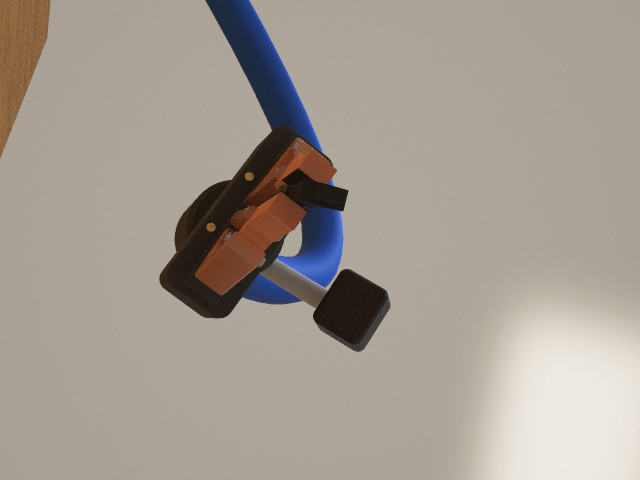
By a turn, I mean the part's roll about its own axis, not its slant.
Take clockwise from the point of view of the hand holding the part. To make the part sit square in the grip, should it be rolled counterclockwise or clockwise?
counterclockwise

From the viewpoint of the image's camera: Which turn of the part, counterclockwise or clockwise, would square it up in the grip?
clockwise

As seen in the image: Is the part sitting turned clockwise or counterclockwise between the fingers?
counterclockwise

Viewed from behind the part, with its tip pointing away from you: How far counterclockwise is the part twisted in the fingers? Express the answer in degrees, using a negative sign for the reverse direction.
-23.5
